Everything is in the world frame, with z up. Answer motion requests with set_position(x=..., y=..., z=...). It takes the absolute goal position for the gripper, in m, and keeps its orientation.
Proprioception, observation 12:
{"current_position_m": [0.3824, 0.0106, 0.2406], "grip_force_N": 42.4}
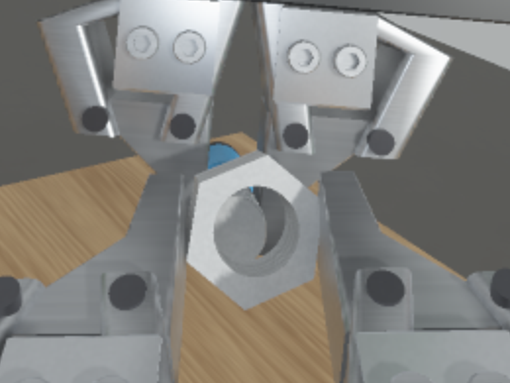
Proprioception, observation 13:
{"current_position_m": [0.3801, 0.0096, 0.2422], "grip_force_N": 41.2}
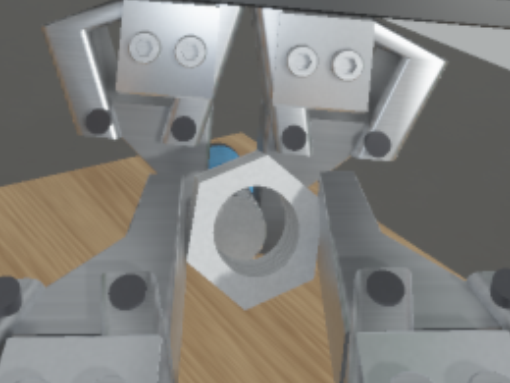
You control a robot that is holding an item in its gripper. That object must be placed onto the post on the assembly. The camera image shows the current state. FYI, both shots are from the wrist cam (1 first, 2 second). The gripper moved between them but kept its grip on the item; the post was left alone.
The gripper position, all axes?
[0.3801, 0.0096, 0.2422]
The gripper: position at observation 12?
[0.3824, 0.0106, 0.2406]
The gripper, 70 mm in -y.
set_position(x=0.3801, y=-0.0604, z=0.2422)
